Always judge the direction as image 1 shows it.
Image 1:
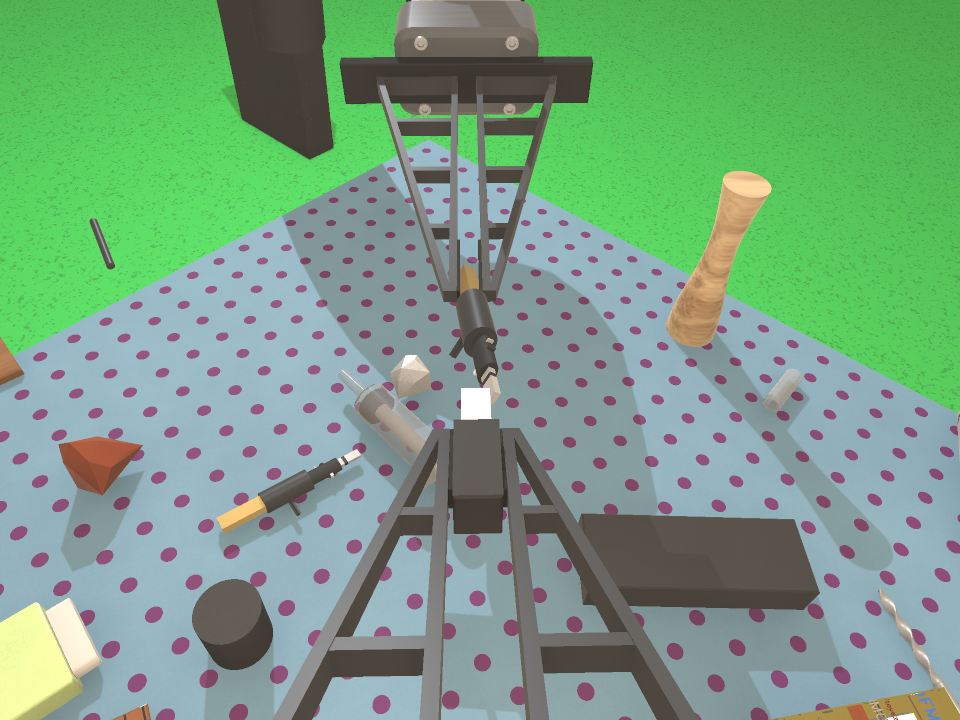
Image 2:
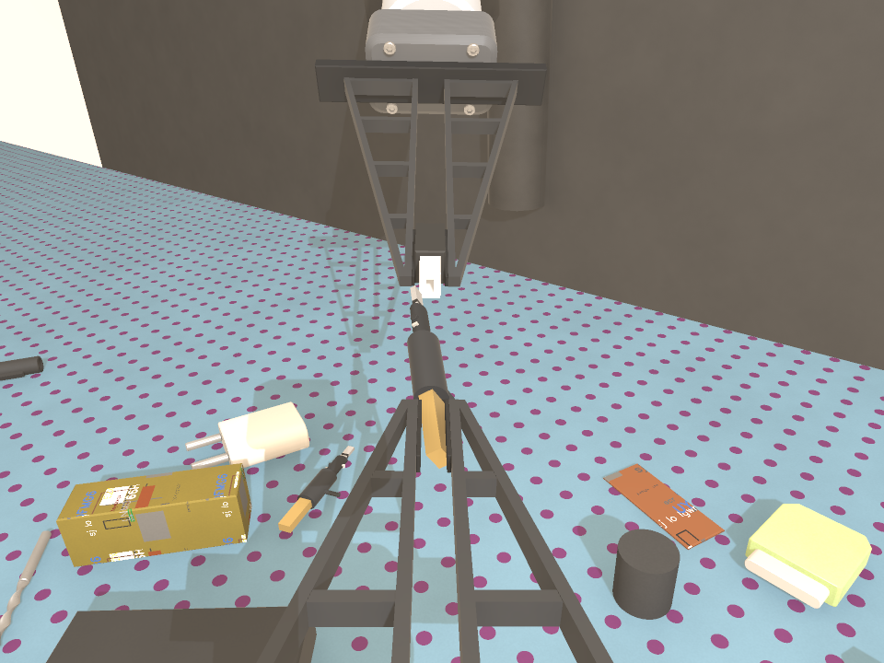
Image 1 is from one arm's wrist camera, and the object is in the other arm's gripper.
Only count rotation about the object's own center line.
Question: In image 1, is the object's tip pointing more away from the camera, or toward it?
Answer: toward
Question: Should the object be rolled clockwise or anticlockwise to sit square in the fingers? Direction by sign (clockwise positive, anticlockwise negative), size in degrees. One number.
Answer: -30
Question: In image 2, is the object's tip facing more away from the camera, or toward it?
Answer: away
